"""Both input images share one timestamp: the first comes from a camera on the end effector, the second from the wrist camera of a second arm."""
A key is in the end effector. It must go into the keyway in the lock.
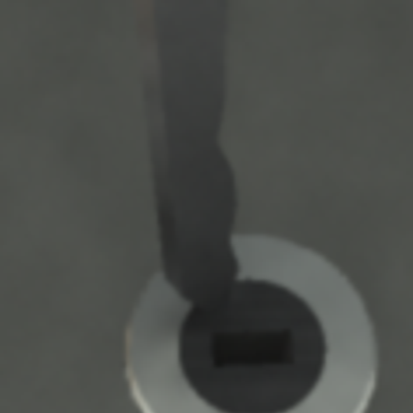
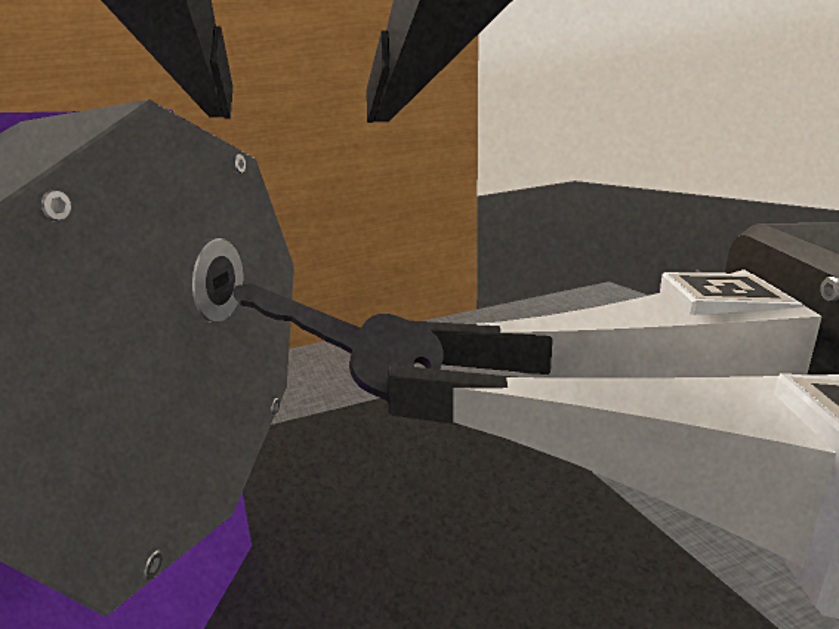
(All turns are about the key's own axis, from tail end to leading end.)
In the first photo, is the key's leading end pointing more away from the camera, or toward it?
Away
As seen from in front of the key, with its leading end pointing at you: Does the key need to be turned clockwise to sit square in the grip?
No
